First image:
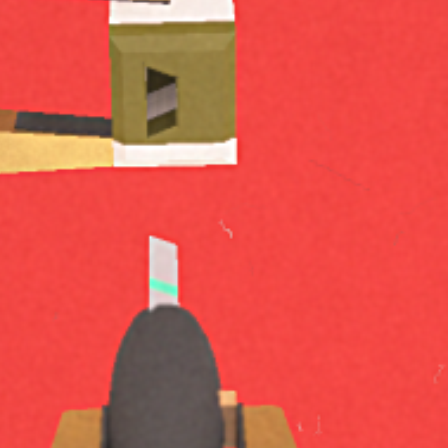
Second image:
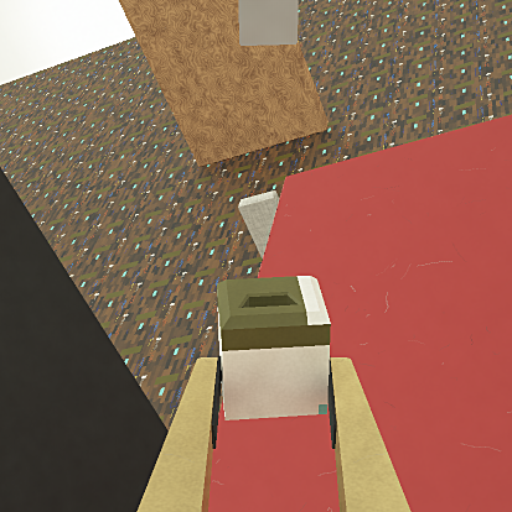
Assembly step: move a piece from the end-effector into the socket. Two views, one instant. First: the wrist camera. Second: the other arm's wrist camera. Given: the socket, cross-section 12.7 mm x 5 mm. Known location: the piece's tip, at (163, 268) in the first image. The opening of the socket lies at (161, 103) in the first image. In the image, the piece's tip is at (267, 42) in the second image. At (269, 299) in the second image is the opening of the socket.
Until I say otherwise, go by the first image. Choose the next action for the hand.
It's lined up and straight, so push it straight in.
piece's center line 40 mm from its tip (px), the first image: (166, 435)
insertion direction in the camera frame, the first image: [0.01, -0.58, 0.81]
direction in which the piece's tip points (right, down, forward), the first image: [0.01, -0.58, 0.81]
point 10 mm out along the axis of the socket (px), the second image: (268, 258)
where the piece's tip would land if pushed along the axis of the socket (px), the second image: (269, 299)
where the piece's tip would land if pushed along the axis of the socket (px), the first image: (161, 103)
